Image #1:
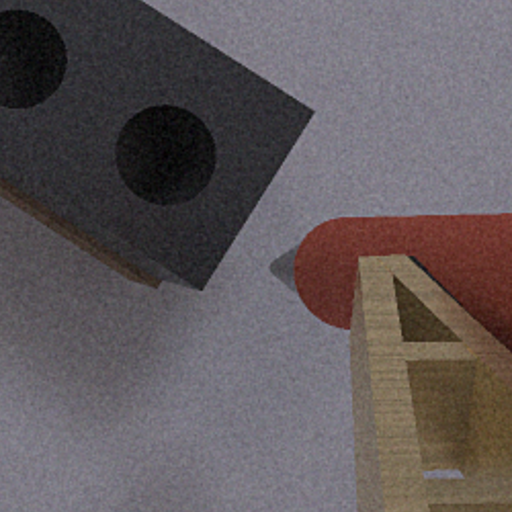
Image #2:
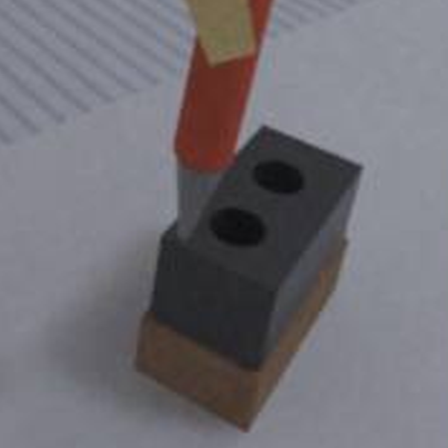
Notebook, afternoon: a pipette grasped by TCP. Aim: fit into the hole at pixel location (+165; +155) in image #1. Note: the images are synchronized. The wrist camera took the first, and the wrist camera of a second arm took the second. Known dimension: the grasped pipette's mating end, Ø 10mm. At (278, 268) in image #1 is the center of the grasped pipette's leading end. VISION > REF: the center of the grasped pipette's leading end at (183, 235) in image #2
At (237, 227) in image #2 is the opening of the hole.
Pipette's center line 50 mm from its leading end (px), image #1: (492, 283)
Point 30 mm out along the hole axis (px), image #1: (243, 152)
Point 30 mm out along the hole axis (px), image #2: (262, 108)
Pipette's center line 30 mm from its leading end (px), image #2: (212, 109)
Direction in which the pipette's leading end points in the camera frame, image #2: [-0.13, 0.86, 0.49]
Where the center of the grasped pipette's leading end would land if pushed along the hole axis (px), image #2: (179, 260)
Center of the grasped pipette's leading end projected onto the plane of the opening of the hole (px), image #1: (260, 264)

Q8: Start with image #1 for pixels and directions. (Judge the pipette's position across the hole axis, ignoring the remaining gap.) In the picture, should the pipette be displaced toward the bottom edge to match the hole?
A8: No

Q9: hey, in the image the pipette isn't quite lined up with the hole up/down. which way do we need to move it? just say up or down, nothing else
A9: up

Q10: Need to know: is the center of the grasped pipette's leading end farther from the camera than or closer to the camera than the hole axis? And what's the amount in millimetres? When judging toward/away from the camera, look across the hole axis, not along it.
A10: Farther, 12.2 mm

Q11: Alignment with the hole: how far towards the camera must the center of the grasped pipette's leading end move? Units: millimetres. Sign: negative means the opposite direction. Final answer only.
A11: 12.2

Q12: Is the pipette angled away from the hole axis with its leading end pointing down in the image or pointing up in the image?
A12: Down

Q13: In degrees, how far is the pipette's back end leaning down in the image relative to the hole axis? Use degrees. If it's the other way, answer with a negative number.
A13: -2.5
